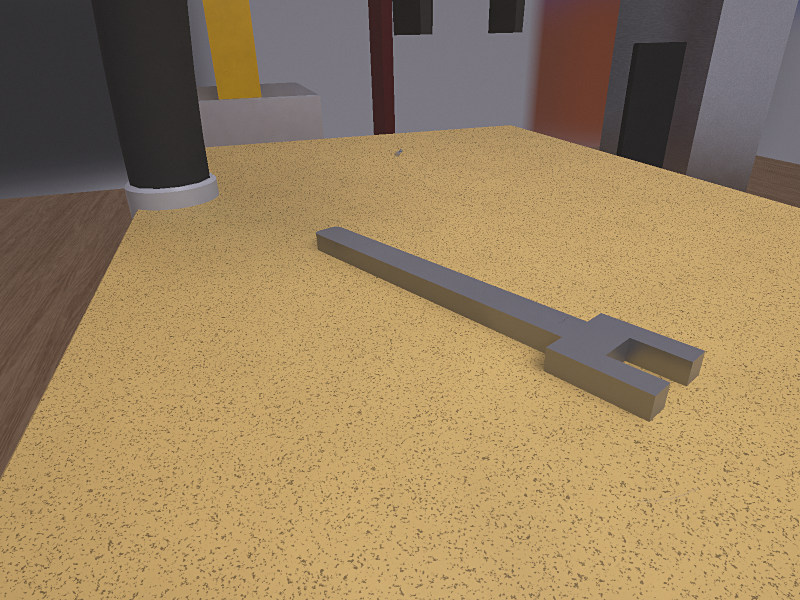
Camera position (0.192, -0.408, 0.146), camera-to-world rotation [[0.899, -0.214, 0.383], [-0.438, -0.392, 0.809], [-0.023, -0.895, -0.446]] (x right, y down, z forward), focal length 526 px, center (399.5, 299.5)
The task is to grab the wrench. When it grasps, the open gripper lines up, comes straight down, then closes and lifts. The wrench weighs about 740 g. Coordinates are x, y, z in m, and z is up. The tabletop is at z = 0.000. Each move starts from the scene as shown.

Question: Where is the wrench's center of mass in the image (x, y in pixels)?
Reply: (467, 296)

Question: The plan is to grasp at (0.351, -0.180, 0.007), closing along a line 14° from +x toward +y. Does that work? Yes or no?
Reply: Yes

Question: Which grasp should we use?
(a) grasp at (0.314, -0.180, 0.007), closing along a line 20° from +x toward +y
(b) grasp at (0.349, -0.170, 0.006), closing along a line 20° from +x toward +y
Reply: (b)

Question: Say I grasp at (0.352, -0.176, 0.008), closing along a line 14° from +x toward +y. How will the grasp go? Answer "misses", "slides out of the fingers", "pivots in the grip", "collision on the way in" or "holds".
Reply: holds

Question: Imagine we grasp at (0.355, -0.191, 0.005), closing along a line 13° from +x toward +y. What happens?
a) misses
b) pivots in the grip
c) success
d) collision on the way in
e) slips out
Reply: c

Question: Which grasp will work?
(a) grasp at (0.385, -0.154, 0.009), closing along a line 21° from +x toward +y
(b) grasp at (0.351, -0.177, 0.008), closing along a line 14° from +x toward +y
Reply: (b)

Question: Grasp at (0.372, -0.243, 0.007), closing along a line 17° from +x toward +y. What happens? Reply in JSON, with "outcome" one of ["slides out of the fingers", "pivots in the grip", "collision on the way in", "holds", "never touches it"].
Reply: {"outcome": "pivots in the grip"}

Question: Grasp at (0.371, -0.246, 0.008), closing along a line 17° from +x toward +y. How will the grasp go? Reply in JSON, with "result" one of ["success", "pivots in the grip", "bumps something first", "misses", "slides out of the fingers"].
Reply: {"result": "pivots in the grip"}
